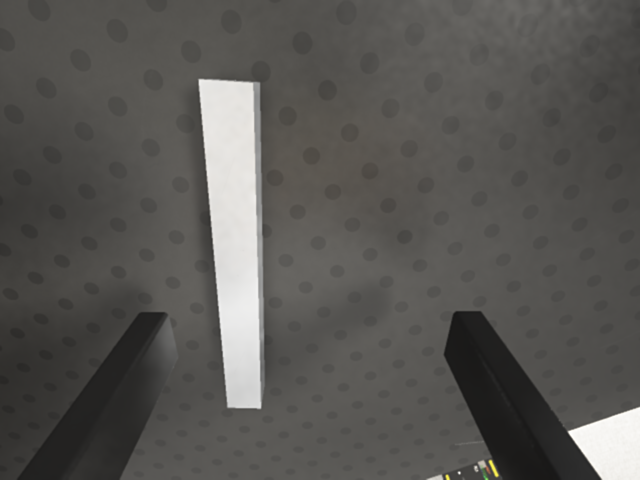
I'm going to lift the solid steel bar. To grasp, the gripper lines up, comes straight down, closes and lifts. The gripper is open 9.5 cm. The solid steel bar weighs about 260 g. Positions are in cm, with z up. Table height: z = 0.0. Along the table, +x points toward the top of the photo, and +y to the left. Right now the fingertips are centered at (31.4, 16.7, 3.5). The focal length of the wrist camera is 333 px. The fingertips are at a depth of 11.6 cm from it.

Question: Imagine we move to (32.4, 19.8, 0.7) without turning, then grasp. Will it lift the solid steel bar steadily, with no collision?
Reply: Yes.

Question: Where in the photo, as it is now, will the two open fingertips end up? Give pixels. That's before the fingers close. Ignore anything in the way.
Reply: (121, 269) and (352, 269)

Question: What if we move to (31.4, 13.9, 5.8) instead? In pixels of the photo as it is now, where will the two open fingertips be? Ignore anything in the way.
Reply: (244, 387) and (570, 384)

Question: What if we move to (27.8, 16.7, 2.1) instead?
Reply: (203, 377) and (421, 375)

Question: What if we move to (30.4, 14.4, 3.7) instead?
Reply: (242, 359) and (506, 357)

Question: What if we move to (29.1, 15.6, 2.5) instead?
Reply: (224, 360) and (455, 359)
